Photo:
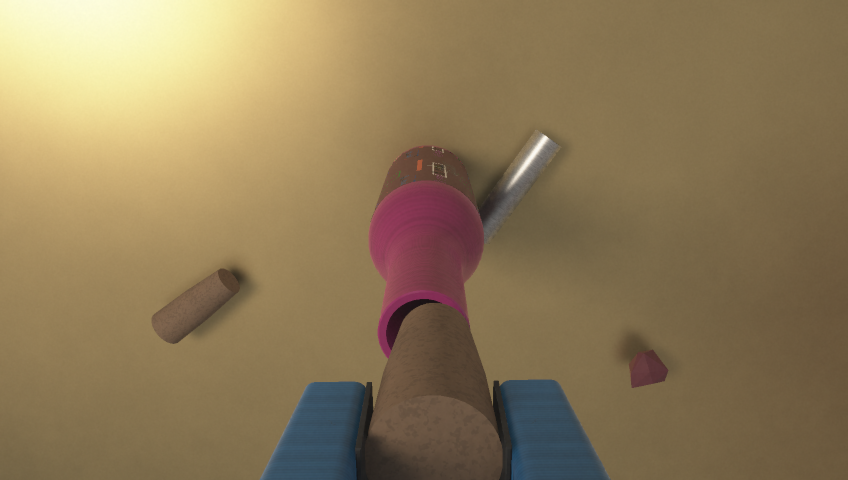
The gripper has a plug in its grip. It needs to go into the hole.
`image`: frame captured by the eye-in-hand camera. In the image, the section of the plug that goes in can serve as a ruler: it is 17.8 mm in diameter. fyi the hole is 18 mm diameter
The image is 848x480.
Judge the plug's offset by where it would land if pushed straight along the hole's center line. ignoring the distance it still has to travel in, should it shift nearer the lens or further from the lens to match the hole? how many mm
further from the lens, 9 mm

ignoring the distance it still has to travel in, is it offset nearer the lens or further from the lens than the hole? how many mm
nearer the lens, 9 mm

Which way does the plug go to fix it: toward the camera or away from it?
Away from the camera, 9 mm.

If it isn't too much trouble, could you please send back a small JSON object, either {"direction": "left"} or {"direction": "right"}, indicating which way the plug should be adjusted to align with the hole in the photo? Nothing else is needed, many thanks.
{"direction": "left"}

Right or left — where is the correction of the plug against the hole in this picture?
Left

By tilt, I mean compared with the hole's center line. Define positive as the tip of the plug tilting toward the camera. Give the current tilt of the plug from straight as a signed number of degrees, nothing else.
-4
